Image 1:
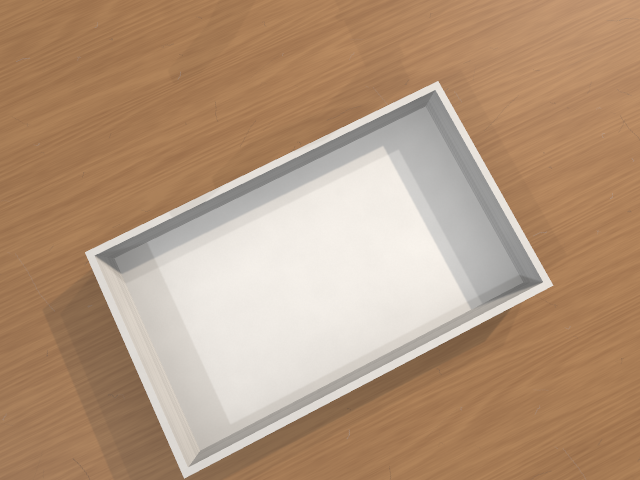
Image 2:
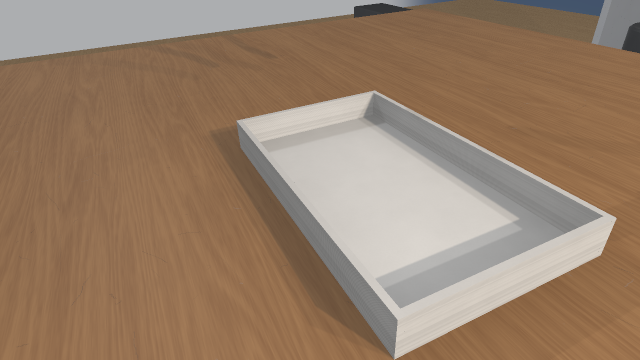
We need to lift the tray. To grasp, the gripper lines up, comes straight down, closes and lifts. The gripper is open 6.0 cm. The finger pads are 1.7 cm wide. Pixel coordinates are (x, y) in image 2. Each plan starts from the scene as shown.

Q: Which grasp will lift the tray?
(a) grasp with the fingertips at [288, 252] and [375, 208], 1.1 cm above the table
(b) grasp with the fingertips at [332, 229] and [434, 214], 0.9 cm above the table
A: (a)

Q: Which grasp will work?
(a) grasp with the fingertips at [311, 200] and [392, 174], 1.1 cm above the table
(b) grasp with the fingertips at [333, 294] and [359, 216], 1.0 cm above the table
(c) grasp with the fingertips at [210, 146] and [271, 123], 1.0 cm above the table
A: (b)

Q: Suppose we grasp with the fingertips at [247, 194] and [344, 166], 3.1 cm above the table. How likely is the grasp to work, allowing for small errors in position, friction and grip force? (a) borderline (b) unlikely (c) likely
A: b

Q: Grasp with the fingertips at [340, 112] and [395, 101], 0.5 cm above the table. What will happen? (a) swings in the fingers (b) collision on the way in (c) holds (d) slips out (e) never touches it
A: e
